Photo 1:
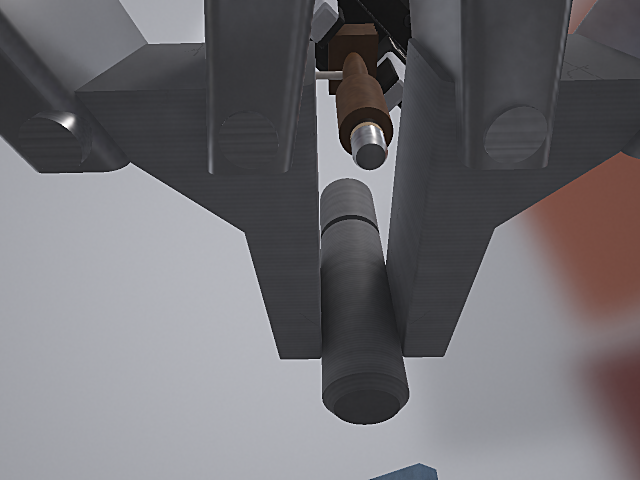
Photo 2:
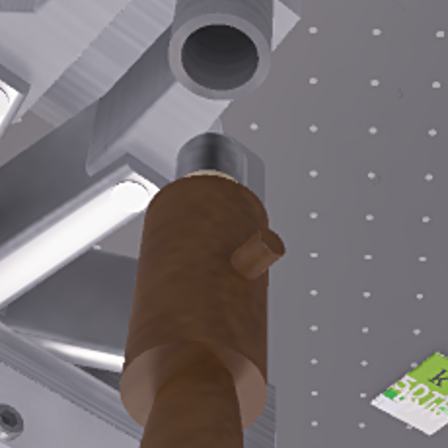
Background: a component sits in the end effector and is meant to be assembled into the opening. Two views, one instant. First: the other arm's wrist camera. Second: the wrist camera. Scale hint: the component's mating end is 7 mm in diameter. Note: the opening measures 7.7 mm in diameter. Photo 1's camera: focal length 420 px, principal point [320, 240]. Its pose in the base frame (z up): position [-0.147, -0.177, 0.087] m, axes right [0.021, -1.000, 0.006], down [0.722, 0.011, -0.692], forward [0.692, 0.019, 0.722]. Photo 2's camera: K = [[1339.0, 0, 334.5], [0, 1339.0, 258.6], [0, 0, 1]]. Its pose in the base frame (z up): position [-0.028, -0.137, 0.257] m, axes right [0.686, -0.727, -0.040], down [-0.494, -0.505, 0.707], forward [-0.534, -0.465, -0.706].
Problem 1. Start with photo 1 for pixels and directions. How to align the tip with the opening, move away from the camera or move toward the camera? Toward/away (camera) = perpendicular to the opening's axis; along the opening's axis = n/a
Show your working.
Photo 1: tip at [370, 157], opening at [346, 201]
Photo 2: tip at [212, 155], opening at [219, 57]
Let g be the gap along the axis, d the offset away from photo 1's camera, and s the offset to the right in photo 1
s ≈ 5.9 mm
In photo 1 it looks 7.9 mm out along the axis: 0.55 g - 0.83 d + 0.05 s = 7.9
In photo 2 it looks 0.2 mm across the axis (right is positive): 0.7 d + 0.71 s = 0.2
Solving: g = 5.2 mm, d = -5.7 mm
Final answer: Away
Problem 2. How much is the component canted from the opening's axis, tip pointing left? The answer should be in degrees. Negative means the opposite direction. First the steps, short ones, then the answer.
Tip at [370, 157]
50 mm back along its center line: [354, 76]
If it were straight, that would be at [353, 74]
The difference has a component of 1.3 px right
At about 3.53 px/mm, that's 1.3 / 3.53 = 0.4 mm
Its back end leans asin(0.4 / 50) = 0° that way
Final answer: 0
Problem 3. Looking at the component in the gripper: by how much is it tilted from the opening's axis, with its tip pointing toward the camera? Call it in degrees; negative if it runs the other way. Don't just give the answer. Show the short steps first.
Tip at [370, 157]
50 mm back along its center line: [354, 76]
If it were straight, that would be at [353, 74]
The difference has a component of 1.9 px away from the camera
At about 3.56 px/mm, that's 1.9 / 3.56 = 0.5 mm
Its back end leans asin(0.5 / 50) = 1° that way, so its tip points toward the camera
Final answer: 1
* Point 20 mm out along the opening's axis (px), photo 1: [341, 152]
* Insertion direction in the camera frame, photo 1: [0.01, 0.63, -0.78]
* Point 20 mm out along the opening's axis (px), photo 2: [207, 181]
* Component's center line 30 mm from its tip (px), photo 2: [195, 371]
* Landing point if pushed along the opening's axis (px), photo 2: [215, 125]
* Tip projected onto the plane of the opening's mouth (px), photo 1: [373, 170]
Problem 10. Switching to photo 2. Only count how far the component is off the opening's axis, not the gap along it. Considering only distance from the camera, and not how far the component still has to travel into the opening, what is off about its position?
It is too far from the camera
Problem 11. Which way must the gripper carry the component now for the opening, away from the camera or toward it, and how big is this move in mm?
Toward the camera, 8.1 mm.
